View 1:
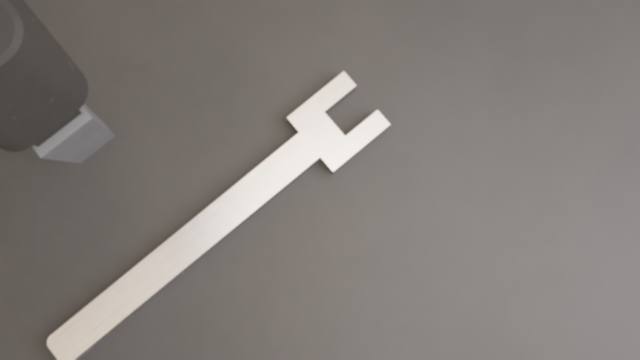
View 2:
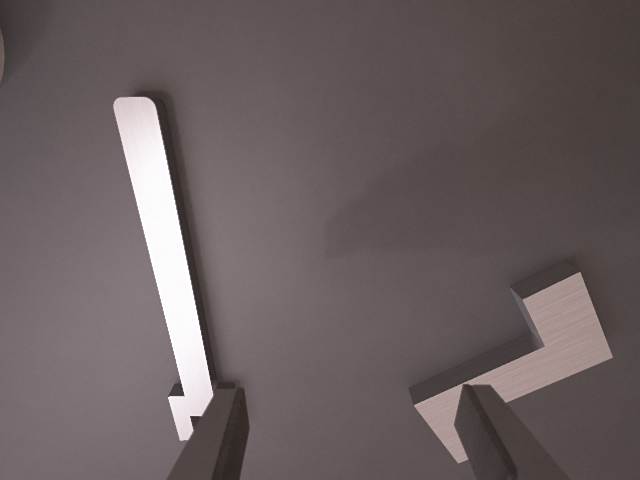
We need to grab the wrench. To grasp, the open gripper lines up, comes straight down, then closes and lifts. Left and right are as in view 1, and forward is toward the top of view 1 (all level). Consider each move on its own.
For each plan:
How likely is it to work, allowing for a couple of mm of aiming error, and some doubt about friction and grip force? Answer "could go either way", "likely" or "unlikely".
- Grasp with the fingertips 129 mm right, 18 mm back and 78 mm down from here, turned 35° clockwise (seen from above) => unlikely
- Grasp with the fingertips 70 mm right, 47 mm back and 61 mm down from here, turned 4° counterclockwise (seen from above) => unlikely
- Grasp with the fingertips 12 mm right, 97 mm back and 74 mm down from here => could go either way
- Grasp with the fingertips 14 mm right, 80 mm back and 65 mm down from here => unlikely
